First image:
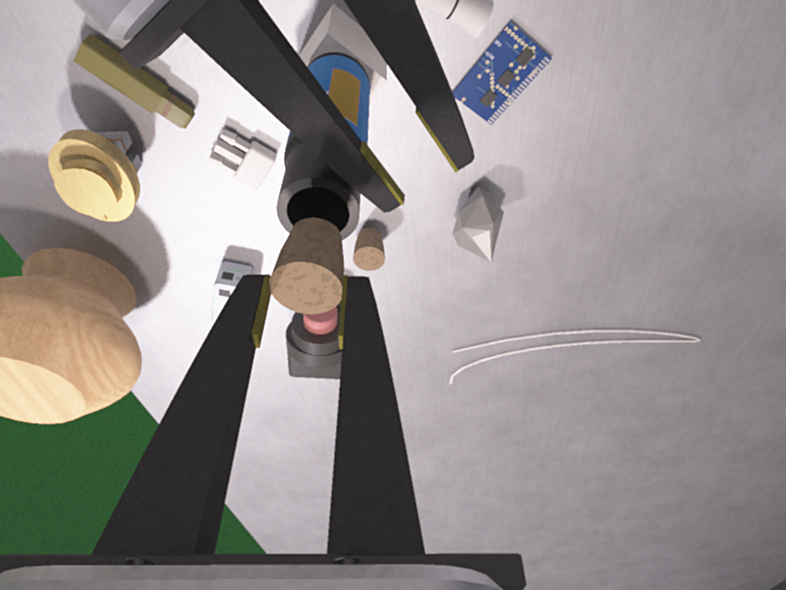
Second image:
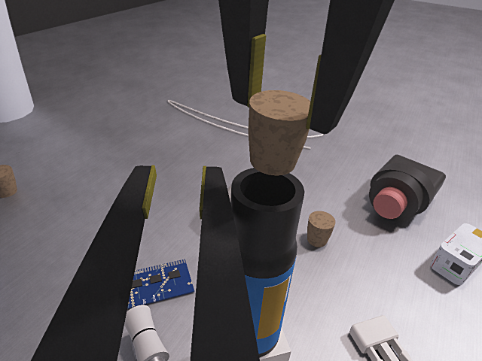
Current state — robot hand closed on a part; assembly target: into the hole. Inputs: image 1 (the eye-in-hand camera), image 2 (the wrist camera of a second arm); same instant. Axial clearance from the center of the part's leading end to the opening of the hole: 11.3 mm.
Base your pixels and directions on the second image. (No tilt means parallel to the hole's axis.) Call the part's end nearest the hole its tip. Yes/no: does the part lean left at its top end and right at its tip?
no
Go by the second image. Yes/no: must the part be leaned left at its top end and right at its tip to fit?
yes
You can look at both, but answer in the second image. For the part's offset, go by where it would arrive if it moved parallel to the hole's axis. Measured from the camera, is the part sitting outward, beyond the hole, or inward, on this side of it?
Outward
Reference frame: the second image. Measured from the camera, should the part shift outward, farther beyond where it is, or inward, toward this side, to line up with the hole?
Inward
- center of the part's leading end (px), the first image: [316, 238]
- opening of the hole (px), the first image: [318, 213]
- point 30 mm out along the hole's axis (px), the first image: [309, 273]
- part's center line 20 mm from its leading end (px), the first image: [307, 280]
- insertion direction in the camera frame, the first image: [-0.01, -0.72, 0.69]
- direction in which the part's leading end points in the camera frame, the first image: [0.03, -0.72, 0.70]
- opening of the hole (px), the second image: [267, 187]
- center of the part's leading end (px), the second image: [272, 161]
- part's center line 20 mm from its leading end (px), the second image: [280, 114]
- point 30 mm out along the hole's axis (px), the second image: [276, 118]
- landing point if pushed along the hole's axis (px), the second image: [269, 185]
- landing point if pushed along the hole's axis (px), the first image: [319, 217]
